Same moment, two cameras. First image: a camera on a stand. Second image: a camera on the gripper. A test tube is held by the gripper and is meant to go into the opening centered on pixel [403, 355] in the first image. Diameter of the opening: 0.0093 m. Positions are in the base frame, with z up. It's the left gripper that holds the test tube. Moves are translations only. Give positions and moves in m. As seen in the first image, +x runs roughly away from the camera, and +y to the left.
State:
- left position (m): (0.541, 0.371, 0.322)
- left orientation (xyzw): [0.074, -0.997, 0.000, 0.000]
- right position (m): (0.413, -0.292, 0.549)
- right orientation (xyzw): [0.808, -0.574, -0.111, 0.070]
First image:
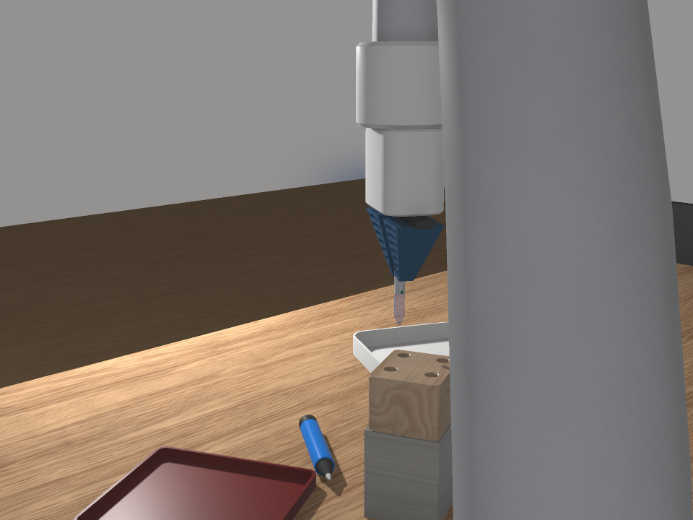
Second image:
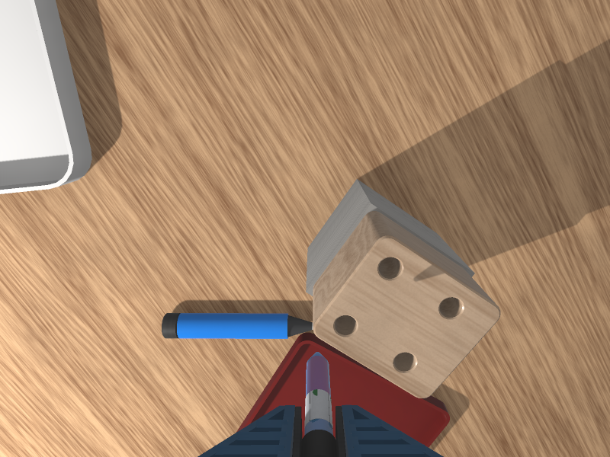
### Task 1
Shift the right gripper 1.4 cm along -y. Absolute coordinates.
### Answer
(0.413, -0.306, 0.549)
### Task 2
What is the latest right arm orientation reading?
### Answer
[0.808, -0.574, -0.111, 0.070]
